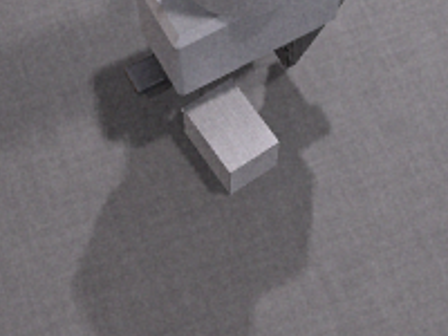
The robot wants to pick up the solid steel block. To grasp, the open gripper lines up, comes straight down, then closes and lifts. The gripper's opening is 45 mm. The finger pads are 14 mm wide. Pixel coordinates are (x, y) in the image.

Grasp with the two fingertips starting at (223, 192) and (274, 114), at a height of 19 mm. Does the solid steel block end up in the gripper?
Yes
